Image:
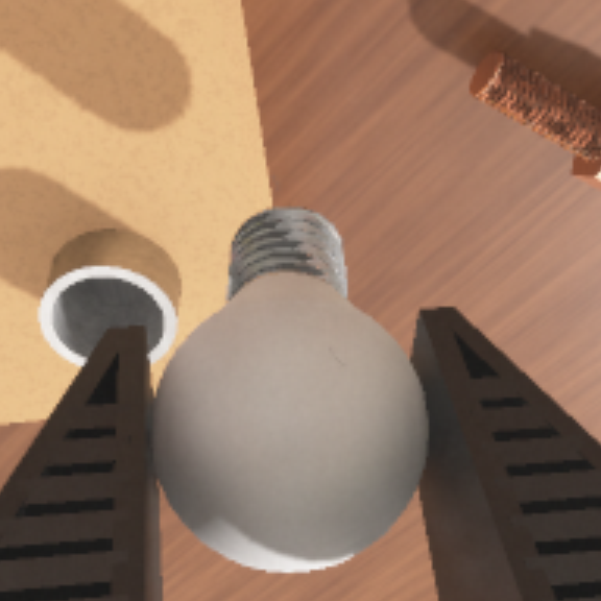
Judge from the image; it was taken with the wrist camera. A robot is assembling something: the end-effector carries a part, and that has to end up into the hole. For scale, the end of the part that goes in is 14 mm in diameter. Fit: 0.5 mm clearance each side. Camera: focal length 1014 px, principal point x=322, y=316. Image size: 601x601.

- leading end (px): x=286, y=251
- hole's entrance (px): x=108, y=321
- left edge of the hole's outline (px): x=51, y=316
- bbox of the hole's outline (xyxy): [51, 276, 164, 364]
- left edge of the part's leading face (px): x=231, y=245
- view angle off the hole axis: 39°
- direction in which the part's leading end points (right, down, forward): [-0.04, -0.62, 0.78]
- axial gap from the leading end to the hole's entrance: 5 mm
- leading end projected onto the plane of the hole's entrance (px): x=285, y=228
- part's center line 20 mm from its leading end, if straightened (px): x=289, y=358
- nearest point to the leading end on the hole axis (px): x=103, y=346
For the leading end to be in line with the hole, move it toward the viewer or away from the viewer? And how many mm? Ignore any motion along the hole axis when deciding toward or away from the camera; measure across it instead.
18 mm away
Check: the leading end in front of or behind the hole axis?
in front
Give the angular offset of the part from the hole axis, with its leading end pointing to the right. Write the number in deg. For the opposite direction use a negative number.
0
